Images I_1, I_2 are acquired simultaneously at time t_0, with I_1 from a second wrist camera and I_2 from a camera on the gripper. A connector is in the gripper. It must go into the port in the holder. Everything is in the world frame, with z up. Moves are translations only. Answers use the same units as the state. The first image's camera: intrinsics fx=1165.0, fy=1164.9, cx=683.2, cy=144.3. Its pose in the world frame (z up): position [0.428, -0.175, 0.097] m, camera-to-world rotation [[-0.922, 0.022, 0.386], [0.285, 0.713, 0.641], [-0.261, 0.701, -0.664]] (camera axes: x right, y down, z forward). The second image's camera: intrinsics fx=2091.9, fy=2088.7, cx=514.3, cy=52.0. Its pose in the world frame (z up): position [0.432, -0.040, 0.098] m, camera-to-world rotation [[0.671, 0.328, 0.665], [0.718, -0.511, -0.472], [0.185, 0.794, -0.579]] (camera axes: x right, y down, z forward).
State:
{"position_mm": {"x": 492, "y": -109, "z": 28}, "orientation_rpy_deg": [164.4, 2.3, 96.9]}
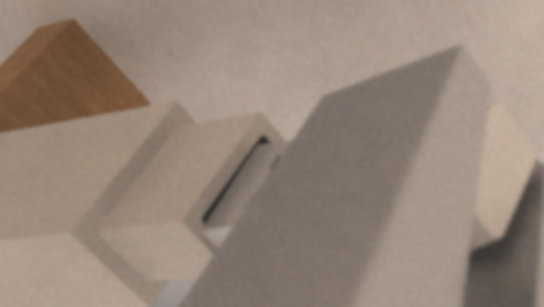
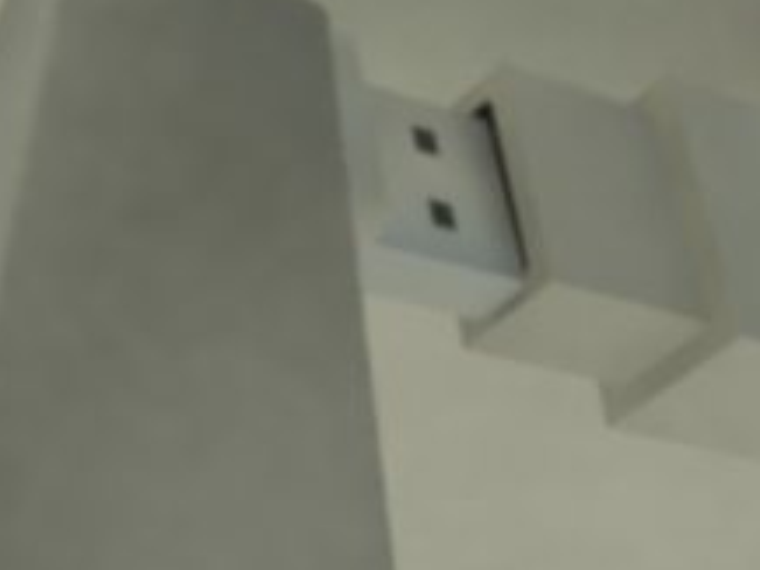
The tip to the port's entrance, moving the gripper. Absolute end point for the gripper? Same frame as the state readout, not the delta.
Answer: {"x": 492, "y": -109, "z": 27}
